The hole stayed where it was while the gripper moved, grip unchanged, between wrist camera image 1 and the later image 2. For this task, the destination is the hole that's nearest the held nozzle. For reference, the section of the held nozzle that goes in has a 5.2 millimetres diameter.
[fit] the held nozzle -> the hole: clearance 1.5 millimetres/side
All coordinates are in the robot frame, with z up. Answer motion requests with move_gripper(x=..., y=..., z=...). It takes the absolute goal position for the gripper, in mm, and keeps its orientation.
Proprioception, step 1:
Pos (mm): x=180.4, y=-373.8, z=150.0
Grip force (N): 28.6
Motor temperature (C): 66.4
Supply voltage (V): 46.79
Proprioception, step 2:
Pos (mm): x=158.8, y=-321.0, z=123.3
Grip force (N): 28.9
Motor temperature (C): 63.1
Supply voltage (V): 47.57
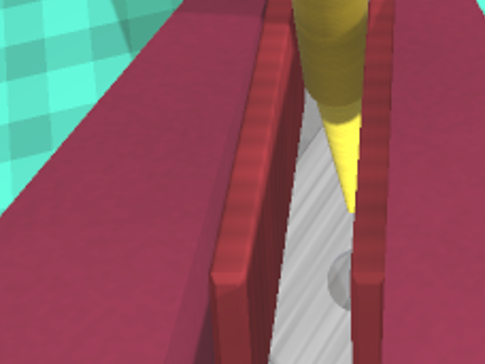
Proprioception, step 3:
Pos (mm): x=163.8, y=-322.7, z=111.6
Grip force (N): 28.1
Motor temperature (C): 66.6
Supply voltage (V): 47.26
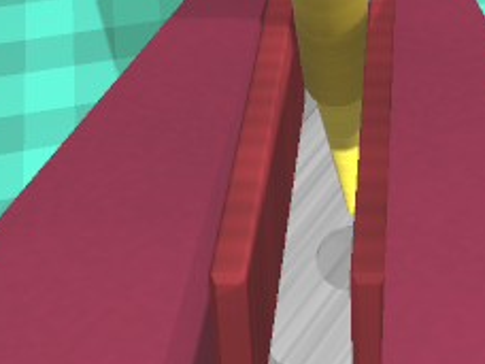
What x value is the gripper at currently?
163.8 mm

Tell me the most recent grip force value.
28.1 N

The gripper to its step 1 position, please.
move_gripper(x=180.4, y=-373.8, z=150.0)
